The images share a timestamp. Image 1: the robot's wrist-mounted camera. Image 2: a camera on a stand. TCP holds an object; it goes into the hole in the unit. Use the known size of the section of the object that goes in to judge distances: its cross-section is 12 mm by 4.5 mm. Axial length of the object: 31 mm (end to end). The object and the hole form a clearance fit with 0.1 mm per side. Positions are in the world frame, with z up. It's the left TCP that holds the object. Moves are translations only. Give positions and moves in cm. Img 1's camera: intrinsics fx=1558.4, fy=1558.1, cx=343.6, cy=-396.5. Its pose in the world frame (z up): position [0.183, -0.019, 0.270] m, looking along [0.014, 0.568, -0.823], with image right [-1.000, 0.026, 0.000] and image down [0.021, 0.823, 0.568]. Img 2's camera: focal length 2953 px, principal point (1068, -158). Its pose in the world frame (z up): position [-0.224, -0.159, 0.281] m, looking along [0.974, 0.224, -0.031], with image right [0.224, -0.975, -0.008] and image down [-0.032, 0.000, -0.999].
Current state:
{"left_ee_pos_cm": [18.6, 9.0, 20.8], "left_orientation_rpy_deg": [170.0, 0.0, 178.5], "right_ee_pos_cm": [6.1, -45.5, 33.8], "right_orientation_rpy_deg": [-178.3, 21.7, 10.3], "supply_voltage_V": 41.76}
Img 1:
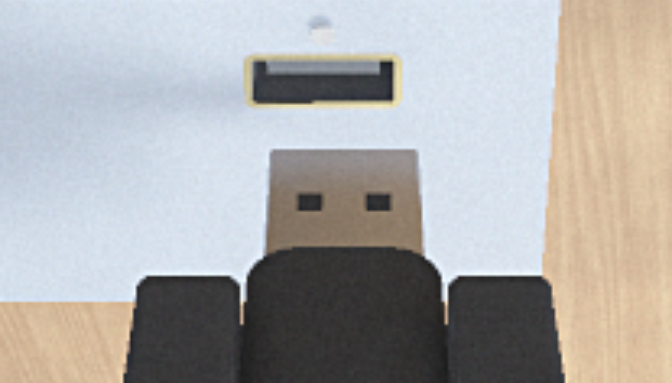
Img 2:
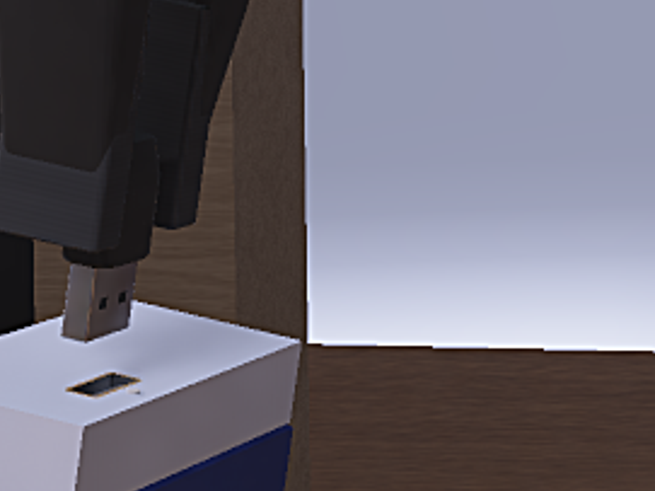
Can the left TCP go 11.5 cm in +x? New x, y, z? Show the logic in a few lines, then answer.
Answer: Now at [18.6, 9.0, 20.8]
Move by [11.5, 0.0, 0.0]
x: 18.6 + 11.5 = 30.1
y: 9.0 + 0.0 = 9.0
z: 20.8 + 0.0 = 20.8
Answer: [30.1, 9.0, 20.8]
